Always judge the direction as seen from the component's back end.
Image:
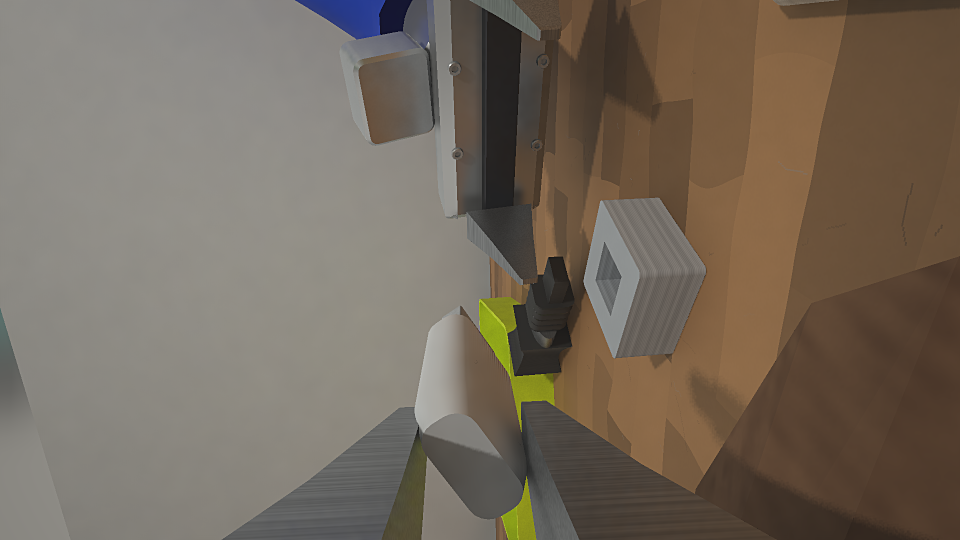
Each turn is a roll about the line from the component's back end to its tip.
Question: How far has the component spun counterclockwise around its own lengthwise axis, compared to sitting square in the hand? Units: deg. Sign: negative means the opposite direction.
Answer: 31.9
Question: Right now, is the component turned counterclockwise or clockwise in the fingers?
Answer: Counterclockwise
